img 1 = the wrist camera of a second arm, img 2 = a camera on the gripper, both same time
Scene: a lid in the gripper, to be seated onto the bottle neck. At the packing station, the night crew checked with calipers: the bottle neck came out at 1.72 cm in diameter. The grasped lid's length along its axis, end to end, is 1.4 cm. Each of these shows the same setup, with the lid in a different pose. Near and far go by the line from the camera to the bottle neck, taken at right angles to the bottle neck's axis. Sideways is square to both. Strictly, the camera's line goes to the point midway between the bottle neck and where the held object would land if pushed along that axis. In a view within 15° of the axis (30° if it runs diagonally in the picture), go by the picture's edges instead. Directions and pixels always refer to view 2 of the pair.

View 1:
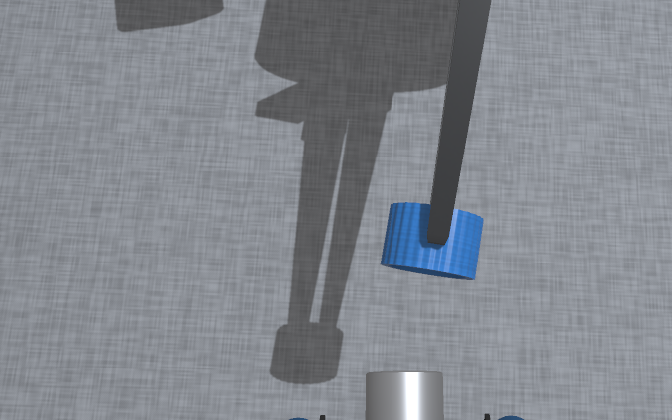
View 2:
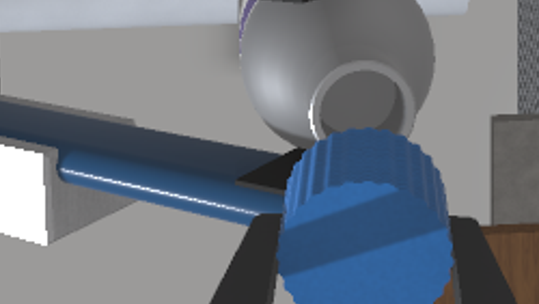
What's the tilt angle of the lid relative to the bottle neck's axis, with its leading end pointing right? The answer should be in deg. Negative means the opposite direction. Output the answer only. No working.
11.0
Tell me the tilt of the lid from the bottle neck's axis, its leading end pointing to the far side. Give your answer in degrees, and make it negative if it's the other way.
-6.3
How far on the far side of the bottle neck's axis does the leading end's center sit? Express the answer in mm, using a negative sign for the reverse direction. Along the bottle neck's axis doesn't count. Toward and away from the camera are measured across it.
4.1
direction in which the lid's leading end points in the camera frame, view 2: [0.01, -0.31, 0.95]
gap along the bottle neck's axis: 22.2 mm

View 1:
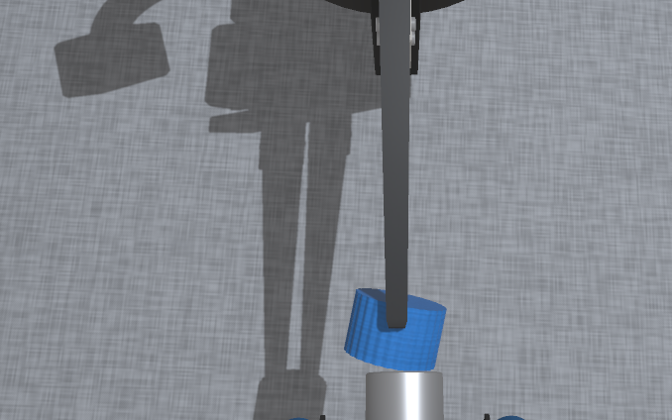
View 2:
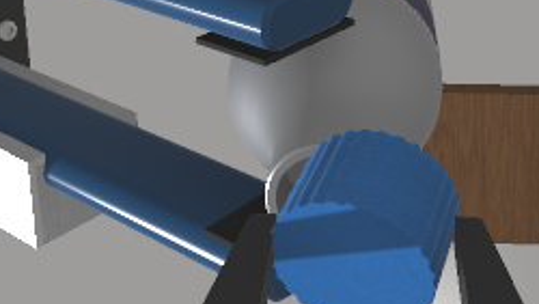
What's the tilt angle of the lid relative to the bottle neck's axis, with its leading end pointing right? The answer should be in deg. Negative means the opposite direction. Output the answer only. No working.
16.4
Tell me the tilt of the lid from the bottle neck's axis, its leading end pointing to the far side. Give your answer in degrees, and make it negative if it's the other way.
-13.1
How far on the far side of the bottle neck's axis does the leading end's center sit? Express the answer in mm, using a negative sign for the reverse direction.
-3.6
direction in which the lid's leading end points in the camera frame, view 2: [0.30, -0.49, 0.82]
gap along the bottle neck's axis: 4.0 mm

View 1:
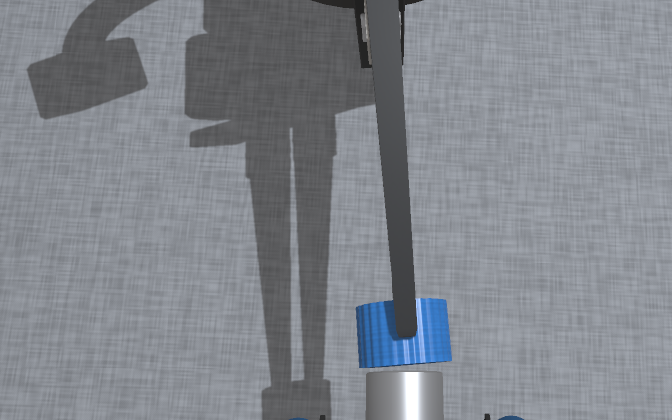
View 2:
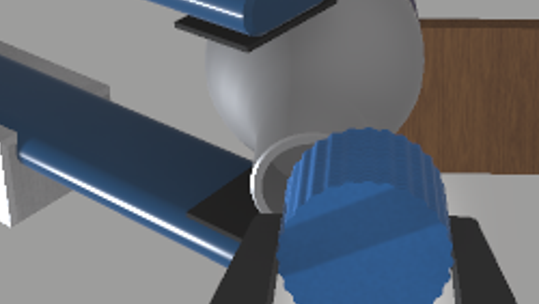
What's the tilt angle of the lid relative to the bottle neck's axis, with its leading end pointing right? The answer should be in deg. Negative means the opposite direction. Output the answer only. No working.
2.5
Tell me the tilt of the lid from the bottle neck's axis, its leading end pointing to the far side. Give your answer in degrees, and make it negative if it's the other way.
4.0
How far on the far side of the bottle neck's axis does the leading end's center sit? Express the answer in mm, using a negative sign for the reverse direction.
0.5
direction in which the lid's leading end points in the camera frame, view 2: [0.01, -0.31, 0.95]
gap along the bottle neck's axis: 2.3 mm

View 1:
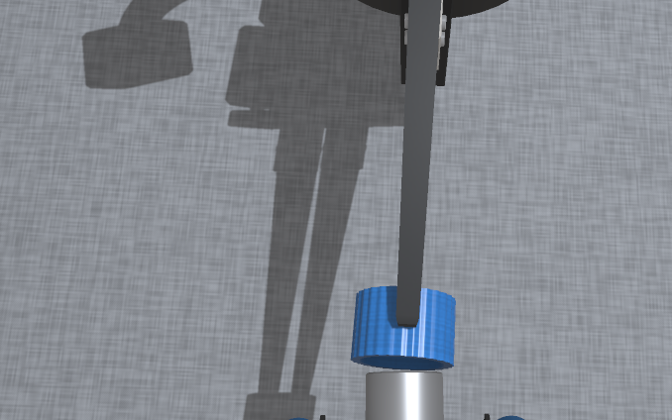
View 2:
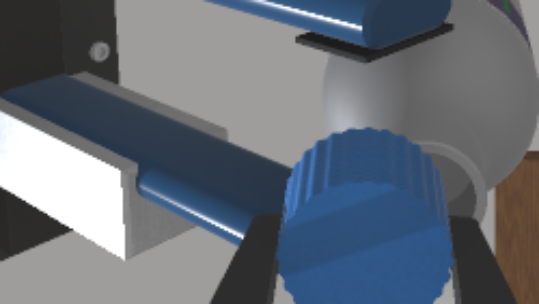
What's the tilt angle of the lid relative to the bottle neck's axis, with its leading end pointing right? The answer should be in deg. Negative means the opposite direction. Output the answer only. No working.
-4.6
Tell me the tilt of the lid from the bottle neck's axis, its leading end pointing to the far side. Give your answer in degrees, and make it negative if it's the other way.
-3.6
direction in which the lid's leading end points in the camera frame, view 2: [0.01, -0.31, 0.95]
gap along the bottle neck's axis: 1.6 mm

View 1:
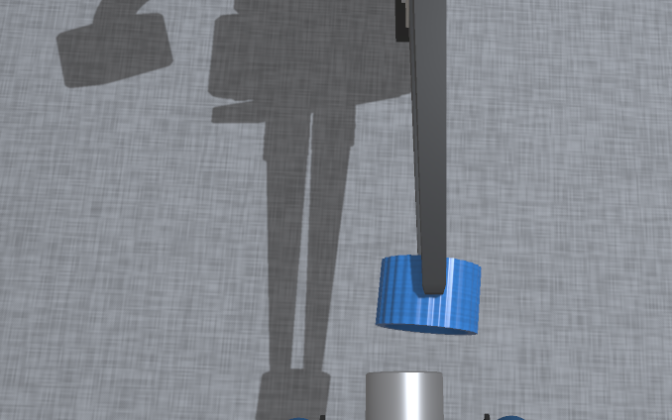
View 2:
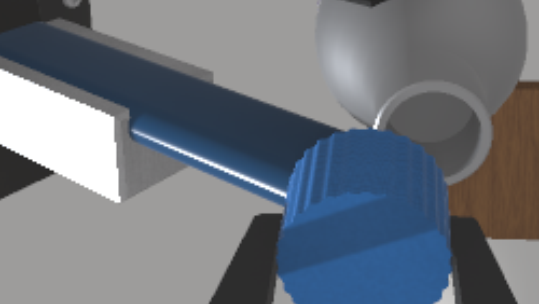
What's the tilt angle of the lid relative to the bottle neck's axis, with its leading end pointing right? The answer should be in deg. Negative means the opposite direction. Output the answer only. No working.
2.4
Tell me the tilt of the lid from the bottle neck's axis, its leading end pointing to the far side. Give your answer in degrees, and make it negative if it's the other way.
-5.4
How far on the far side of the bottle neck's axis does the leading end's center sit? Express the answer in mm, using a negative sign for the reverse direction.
4.1
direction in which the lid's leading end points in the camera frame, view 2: [0.05, -0.40, 0.91]
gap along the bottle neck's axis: 8.5 mm
